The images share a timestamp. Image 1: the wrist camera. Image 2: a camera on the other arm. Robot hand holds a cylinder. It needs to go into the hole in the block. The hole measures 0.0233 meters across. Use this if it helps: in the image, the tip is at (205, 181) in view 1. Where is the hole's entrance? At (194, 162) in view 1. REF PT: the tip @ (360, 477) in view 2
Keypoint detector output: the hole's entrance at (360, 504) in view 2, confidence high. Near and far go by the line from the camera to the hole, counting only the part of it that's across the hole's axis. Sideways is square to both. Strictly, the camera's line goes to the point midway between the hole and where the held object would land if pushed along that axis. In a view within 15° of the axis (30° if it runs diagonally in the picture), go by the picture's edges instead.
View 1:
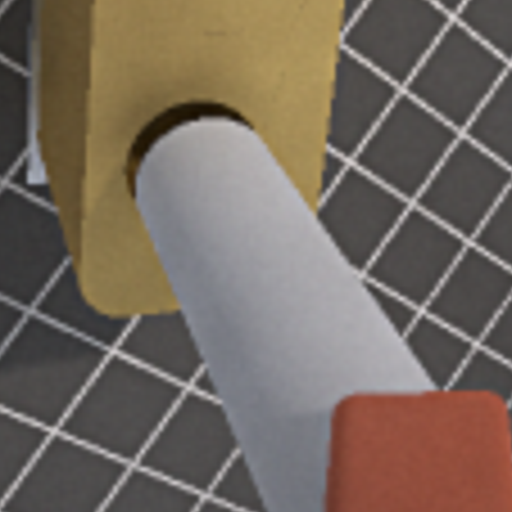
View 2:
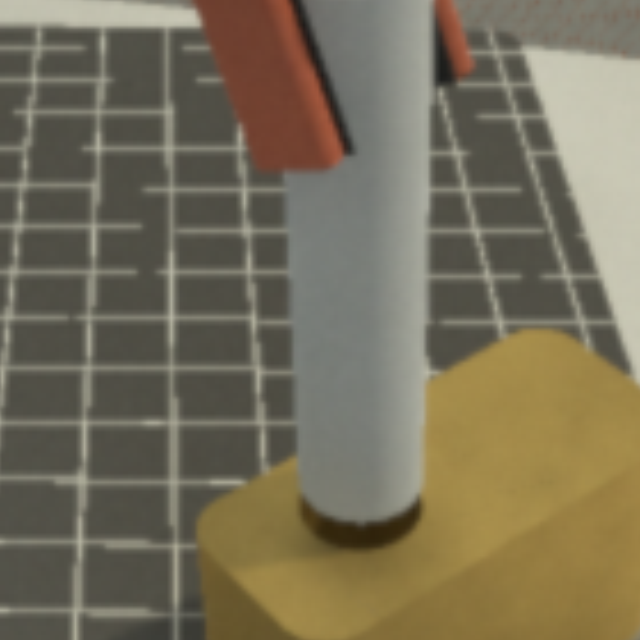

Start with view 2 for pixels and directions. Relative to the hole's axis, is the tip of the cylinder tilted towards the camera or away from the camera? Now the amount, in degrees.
0°
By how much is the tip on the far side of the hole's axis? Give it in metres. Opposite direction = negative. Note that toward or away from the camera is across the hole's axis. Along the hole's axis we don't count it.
0.0001
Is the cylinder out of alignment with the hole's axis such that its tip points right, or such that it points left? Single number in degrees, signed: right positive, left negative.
0
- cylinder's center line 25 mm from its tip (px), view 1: (248, 258)
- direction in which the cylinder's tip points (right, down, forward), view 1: [-0.42, -0.34, 0.84]
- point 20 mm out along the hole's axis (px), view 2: (359, 429)
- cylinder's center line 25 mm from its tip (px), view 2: (359, 378)
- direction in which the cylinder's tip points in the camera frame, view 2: [0.11, 0.73, 0.68]
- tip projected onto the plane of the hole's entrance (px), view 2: (360, 504)
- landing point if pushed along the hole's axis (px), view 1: (194, 162)
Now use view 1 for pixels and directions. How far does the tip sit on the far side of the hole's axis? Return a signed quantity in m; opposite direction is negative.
-0.0001
